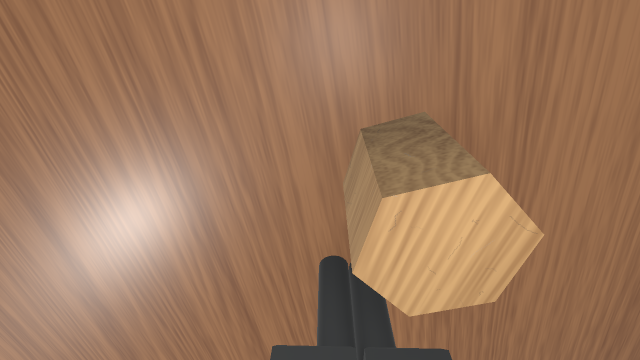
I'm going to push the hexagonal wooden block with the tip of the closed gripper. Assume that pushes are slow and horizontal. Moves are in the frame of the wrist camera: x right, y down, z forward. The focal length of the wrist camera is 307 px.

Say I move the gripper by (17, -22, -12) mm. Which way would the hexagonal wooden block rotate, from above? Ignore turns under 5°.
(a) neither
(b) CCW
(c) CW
b
